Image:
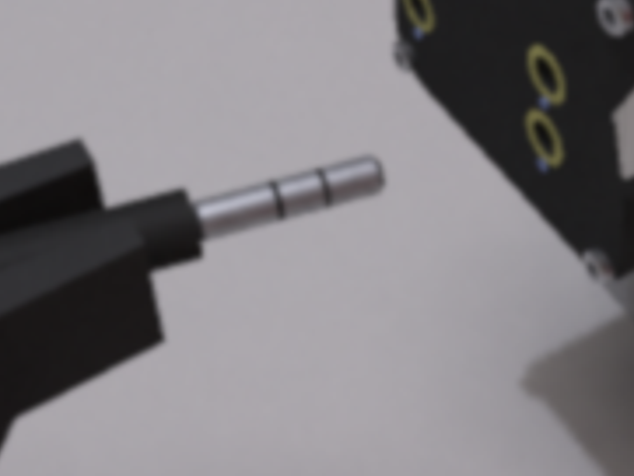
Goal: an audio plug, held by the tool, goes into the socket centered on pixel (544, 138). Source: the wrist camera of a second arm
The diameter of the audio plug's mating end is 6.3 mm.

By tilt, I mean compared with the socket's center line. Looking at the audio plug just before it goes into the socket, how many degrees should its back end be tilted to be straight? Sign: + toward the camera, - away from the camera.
+5°

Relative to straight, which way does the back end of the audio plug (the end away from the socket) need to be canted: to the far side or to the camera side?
Camera side

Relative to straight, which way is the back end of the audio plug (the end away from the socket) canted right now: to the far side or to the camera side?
Far side

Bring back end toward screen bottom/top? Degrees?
Toward screen bottom, 10°

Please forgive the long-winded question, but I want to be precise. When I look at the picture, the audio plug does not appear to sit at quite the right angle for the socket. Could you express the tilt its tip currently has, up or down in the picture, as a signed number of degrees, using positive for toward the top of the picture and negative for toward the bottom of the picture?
-10°

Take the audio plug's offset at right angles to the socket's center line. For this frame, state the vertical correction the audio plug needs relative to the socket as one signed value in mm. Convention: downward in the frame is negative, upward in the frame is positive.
-6.1 mm
